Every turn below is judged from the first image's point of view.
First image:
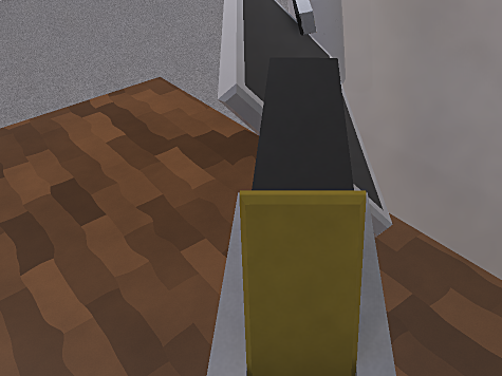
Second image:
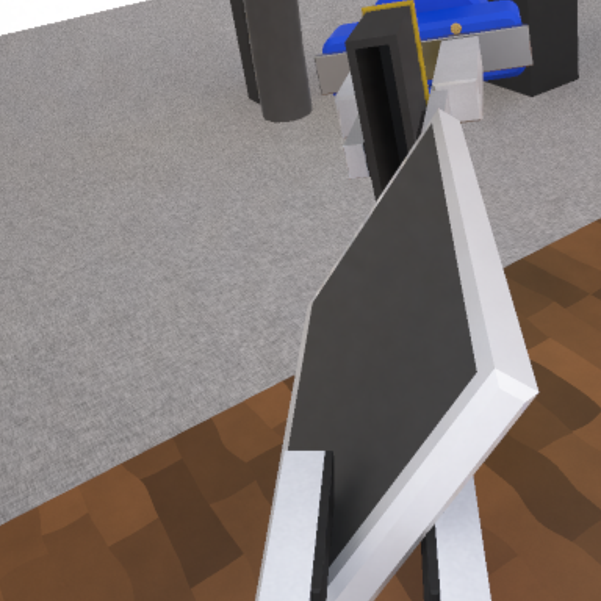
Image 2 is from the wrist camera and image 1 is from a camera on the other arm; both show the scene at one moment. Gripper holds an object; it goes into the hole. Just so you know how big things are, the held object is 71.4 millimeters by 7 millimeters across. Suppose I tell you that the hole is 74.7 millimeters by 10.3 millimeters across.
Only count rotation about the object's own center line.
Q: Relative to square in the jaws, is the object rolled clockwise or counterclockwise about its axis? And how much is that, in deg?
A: 30.7 degrees counterclockwise
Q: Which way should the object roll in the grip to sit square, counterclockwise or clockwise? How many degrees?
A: 30.7 degrees clockwise
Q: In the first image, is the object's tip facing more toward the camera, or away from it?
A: toward
